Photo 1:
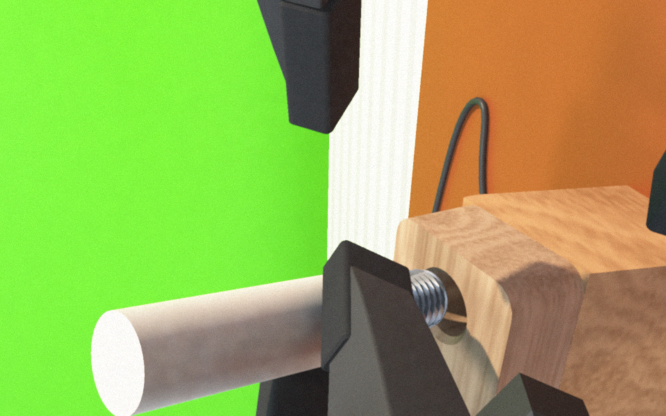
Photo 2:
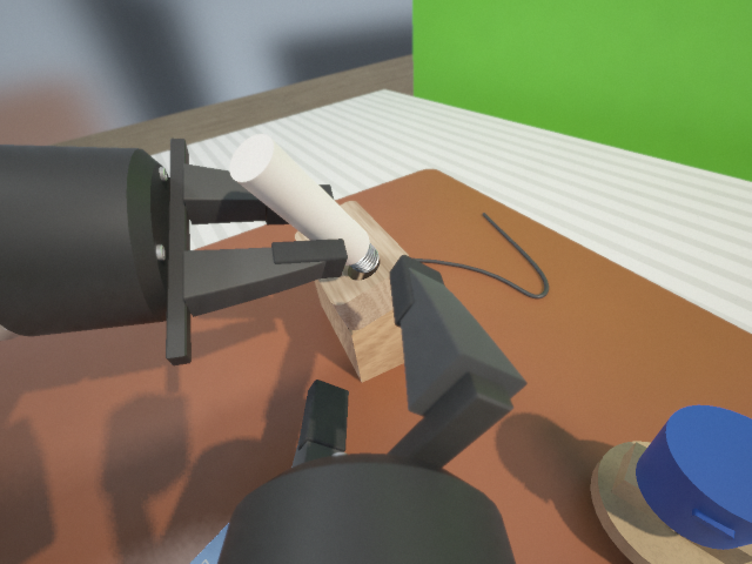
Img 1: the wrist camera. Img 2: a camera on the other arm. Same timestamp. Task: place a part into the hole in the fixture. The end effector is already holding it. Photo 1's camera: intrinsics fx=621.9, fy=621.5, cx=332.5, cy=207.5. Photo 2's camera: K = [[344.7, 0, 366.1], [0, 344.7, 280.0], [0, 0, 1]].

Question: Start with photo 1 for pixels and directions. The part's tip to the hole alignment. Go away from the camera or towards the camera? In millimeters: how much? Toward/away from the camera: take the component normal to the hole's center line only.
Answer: 2 mm towards
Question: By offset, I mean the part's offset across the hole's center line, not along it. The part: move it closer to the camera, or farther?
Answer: Closer
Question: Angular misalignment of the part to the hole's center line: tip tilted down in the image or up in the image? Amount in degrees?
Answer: 2° down
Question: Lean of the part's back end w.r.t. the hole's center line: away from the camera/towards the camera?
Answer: towards
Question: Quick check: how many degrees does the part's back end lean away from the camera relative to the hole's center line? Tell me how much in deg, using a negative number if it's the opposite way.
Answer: -22
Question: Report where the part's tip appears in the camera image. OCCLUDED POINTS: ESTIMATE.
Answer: (424, 297)
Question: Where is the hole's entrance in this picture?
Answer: (440, 305)
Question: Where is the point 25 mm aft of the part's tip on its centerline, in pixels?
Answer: (364, 310)
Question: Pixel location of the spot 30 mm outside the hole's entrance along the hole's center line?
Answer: (342, 334)
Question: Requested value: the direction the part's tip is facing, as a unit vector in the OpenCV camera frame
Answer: [0.68, -0.02, 0.73]
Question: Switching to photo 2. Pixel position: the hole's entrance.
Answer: (361, 265)
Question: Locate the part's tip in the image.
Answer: (366, 259)
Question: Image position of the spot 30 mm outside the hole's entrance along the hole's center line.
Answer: (340, 223)
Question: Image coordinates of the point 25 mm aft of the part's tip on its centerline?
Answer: (344, 240)
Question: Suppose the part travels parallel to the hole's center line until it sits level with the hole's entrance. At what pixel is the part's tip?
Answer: (367, 263)
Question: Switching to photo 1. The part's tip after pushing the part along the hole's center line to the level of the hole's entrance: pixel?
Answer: (433, 295)
